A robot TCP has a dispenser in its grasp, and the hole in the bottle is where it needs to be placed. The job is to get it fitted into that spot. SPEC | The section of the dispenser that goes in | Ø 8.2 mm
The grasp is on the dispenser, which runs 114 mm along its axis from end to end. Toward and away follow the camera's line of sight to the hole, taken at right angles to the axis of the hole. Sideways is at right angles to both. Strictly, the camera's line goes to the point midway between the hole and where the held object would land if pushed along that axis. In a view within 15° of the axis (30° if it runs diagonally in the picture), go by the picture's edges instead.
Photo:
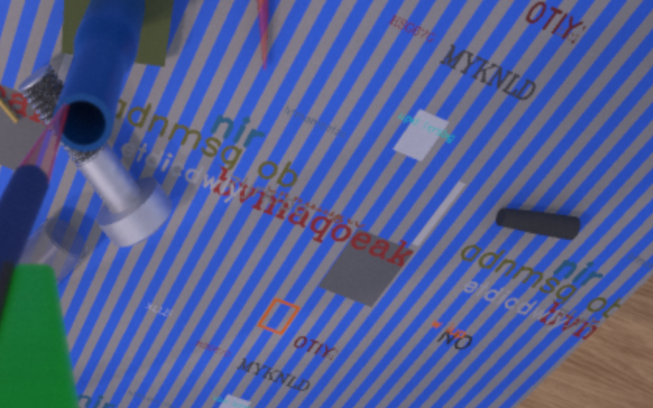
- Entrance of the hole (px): (82, 123)
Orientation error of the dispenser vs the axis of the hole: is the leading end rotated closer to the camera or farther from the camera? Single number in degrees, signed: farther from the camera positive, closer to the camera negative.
3
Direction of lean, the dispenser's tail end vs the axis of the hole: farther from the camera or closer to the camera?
Closer
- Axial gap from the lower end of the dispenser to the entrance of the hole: 0.009 m
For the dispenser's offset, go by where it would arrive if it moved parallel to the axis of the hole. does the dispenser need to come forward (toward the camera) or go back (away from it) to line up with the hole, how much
back, 7 mm
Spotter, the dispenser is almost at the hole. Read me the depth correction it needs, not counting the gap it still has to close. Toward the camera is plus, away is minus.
-7 mm
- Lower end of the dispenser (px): (65, 106)
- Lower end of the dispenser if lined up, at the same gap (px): (78, 135)
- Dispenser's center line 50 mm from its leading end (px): (32, 177)
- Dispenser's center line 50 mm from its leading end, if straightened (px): (34, 188)
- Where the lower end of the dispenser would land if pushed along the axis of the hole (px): (69, 95)
